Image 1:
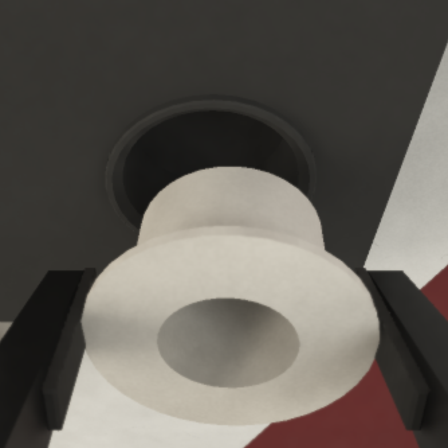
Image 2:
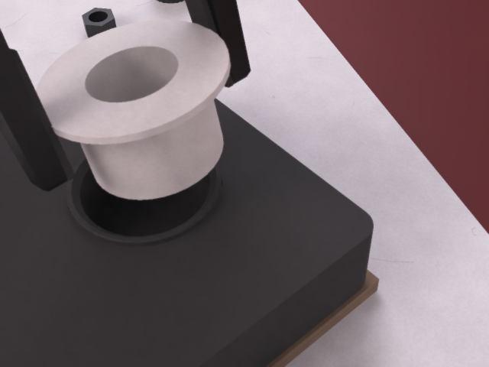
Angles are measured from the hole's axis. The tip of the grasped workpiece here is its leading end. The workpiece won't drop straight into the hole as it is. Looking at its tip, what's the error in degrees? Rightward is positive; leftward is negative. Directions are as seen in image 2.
+7°
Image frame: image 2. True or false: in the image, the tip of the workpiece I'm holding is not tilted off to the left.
True
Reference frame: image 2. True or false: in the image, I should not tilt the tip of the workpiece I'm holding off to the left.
False
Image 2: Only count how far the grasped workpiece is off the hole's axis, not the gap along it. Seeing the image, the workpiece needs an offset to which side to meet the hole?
The left
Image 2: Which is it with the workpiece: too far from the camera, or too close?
Too close to the camera, 1 mm.
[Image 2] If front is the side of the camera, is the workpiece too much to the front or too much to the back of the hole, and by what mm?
Too much to the front, 1 mm.
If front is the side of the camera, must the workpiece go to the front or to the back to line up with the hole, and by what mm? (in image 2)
To the back, 1 mm.
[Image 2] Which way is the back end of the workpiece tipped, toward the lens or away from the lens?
Away from the lens
